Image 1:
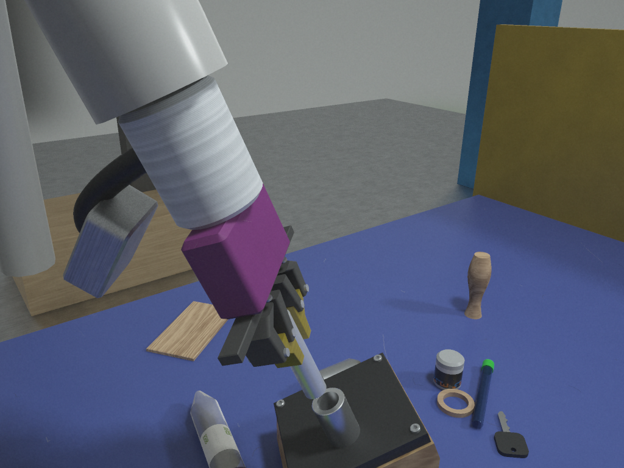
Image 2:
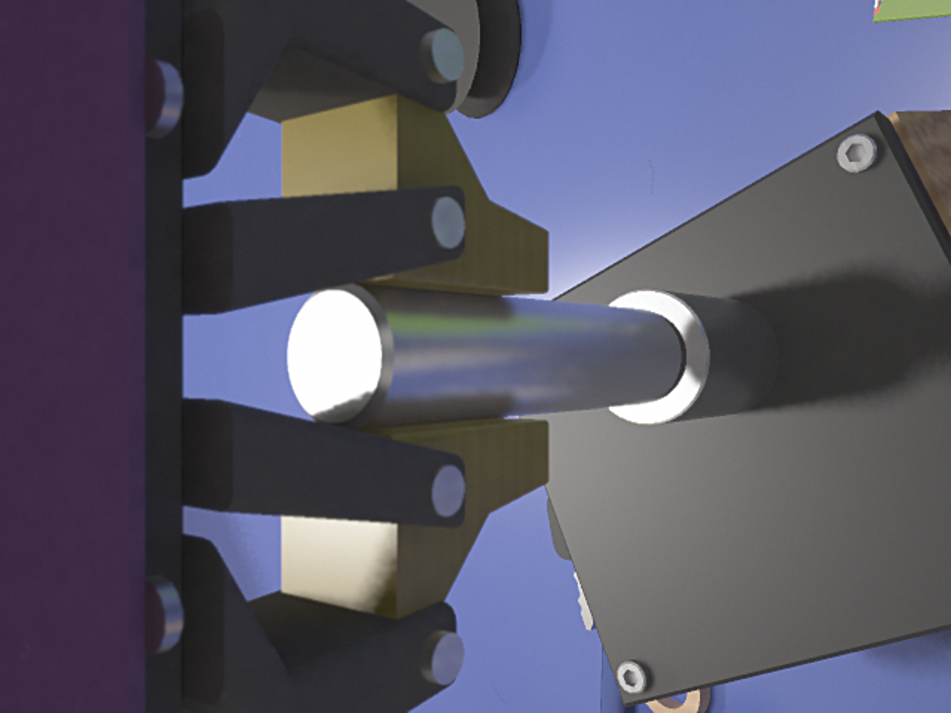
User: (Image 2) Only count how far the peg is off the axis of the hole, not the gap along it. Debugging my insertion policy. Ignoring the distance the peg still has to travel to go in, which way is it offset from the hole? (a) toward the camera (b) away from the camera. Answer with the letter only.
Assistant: a
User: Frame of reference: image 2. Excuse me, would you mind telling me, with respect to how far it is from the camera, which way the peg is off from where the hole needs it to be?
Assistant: Too near the camera
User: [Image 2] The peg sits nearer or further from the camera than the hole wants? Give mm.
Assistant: Nearer, 4.2 mm.
